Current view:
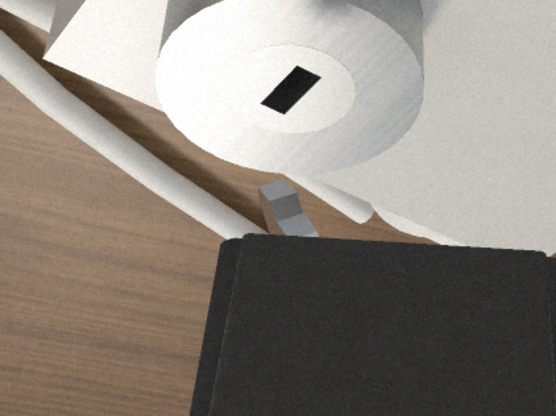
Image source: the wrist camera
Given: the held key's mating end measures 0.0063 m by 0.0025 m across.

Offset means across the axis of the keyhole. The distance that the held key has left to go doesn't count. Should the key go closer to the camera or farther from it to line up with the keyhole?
Closer

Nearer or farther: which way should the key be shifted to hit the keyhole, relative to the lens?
Nearer

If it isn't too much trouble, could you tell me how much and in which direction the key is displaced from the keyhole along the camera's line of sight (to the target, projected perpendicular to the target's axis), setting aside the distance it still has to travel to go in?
0.7 mm away from the camera

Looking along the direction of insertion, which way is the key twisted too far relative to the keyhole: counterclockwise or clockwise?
counterclockwise

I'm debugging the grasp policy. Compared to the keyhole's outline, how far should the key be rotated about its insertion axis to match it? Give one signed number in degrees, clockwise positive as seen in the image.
34.0°

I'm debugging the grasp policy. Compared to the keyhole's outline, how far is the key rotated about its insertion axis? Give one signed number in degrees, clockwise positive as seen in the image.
-34.0°

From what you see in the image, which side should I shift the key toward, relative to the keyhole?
The right

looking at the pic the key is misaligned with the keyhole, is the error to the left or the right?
to the left

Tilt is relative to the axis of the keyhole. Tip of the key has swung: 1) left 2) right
1

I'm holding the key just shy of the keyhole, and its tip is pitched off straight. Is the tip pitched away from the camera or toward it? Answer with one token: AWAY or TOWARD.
AWAY
